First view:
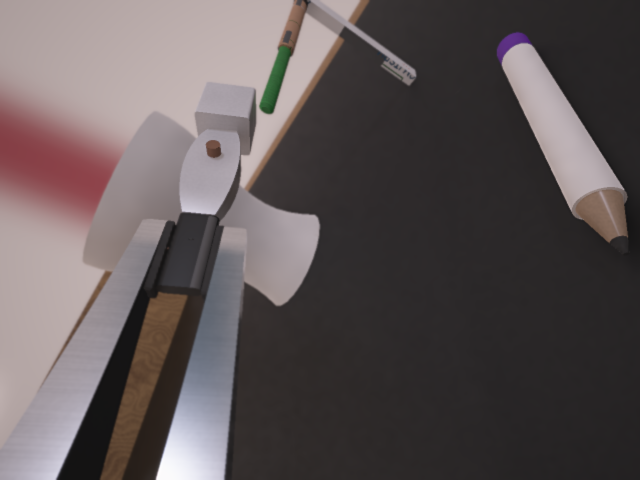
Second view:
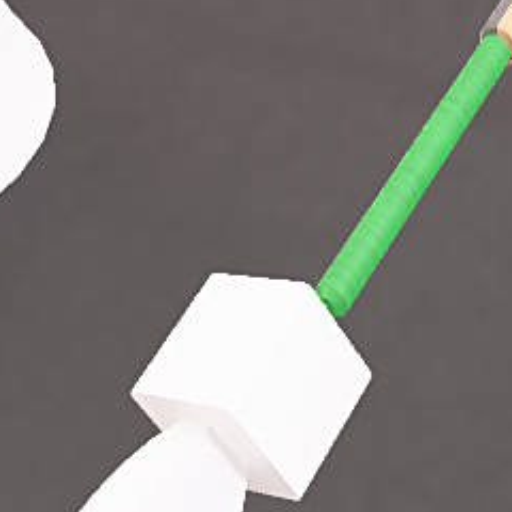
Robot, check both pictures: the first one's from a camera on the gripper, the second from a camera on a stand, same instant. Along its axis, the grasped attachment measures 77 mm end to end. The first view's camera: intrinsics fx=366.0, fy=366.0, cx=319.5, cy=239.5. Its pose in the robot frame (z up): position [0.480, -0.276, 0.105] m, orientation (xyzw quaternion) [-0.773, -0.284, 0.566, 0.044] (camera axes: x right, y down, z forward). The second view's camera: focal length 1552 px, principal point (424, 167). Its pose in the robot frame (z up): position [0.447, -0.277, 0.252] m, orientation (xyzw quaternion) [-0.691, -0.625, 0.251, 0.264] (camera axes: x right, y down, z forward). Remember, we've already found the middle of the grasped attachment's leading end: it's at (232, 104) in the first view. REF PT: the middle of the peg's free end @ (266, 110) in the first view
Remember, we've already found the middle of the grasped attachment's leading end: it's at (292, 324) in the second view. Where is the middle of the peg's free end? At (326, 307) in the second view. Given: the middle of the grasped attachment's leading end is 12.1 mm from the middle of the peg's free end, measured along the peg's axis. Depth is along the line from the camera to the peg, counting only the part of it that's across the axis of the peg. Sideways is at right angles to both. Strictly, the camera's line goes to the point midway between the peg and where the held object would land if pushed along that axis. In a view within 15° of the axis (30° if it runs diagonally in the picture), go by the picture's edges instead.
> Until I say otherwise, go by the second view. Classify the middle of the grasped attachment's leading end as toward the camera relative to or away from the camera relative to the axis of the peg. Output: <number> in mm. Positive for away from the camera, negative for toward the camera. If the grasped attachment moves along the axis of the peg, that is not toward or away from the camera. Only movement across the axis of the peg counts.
-12.8
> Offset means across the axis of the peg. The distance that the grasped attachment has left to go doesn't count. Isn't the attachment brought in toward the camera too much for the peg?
Yes
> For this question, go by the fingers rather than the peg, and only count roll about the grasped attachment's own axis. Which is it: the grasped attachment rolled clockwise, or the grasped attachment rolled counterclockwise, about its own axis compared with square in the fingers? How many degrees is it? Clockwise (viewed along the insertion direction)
0°
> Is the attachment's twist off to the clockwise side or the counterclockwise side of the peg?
counterclockwise
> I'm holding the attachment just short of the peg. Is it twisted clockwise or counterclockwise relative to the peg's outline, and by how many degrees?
Counterclockwise, 24 degrees.
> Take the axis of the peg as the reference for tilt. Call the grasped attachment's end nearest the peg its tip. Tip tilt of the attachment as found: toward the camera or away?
As found, the tip is tilted 4° toward the camera.
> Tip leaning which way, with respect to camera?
Toward the camera.
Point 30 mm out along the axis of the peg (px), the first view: (250, 156)
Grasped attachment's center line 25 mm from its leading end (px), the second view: (182, 498)
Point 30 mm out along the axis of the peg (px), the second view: (206, 489)
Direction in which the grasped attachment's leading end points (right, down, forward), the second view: [0.44, -0.71, 0.54]
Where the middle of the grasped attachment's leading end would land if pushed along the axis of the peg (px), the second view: (340, 253)
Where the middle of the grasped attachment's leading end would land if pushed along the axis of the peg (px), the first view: (239, 87)
